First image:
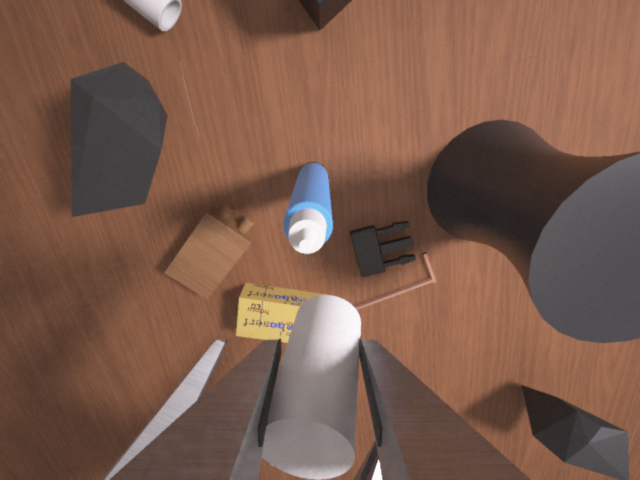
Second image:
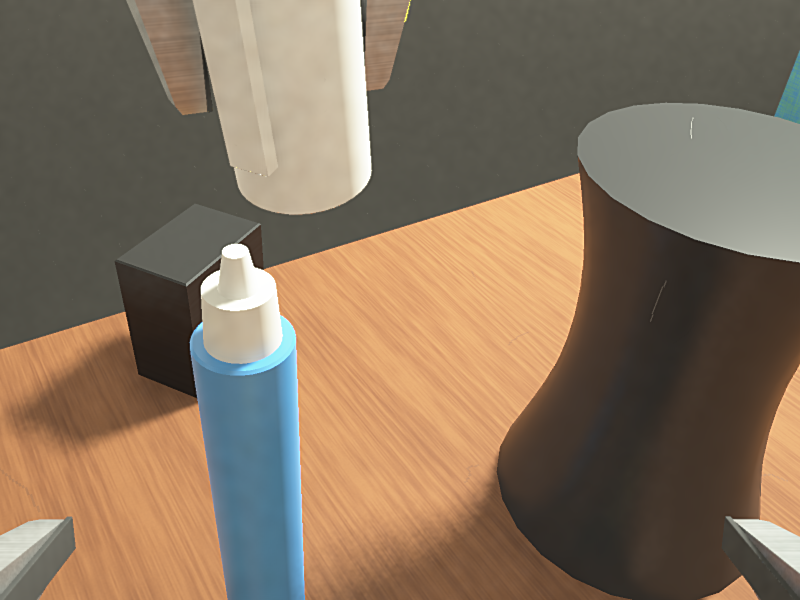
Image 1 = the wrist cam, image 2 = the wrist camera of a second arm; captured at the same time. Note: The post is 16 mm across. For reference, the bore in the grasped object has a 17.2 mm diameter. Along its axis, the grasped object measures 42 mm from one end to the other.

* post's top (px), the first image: (305, 245)
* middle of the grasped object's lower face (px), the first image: (328, 320)
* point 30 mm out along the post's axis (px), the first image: (301, 286)
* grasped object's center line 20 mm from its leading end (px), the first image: (319, 369)
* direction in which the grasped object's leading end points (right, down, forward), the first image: [0.14, -0.45, 0.88]
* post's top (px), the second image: (235, 251)
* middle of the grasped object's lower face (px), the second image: (304, 173)
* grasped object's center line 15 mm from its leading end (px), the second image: (292, 88)
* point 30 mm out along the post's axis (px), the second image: (221, 99)
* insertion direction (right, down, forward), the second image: [-0.06, 0.80, 0.60]
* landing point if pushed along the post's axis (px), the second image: (307, 291)
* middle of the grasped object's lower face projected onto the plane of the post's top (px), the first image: (327, 284)
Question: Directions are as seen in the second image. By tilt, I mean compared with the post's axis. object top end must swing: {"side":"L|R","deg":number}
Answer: {"side":"R","deg":6}
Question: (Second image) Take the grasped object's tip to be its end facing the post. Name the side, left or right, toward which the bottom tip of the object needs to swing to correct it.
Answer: left
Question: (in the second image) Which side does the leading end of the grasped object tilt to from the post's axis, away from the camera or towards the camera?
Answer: away
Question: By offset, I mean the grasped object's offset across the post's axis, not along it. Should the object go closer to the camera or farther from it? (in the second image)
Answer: Farther
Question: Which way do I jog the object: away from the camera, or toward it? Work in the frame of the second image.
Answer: away
